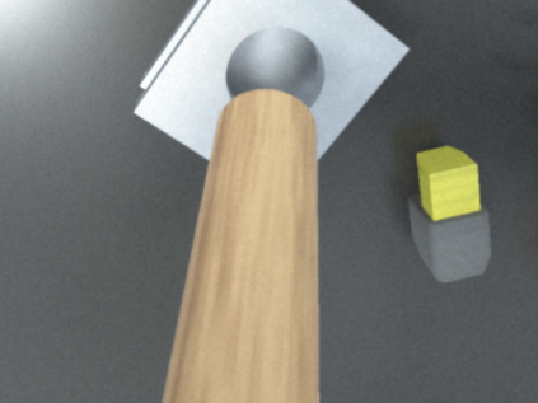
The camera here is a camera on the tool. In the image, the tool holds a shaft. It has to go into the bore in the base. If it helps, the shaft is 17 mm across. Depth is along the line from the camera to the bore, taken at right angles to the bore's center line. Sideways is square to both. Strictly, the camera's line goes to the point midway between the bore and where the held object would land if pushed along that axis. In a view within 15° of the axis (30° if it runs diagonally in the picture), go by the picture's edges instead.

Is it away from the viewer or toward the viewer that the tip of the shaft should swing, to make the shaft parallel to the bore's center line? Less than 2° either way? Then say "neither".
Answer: away

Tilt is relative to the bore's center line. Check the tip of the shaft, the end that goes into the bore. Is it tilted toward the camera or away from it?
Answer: Toward the camera

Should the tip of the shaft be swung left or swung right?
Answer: It should be swung left.

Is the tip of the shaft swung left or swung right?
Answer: It's swung right.
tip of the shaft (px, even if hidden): [267, 124]
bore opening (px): [275, 76]
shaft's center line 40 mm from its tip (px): [248, 320]
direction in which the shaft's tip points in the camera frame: [0.10, -0.66, 0.75]
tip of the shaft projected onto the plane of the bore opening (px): [250, 78]
